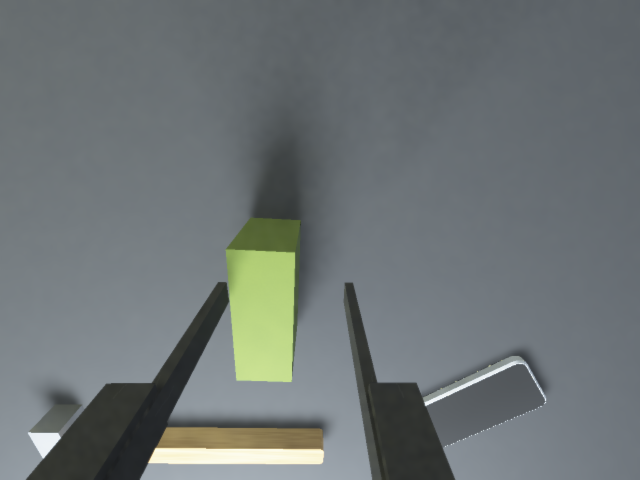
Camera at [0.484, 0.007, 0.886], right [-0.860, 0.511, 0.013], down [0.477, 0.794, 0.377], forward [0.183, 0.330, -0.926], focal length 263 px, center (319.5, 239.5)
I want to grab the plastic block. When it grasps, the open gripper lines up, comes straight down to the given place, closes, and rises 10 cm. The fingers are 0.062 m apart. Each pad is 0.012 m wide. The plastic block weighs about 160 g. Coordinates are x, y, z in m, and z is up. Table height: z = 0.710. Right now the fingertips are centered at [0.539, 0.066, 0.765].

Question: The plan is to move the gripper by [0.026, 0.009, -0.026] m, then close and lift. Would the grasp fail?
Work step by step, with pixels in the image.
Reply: Open fingertips: [218, 296] and [312, 296]
Their height above the table: 0.029 m
Way in: clear.
The fingers overlap it by 0.025 m from their tips.
Width at the pads: 0.035 m
Once gripped, the pads press on it head-on.
Weight: about 160 g
Center of mass: [270, 296], 0.002 m horizontally from the middle of where it's gripped
The pads can hold that.
Answer: No
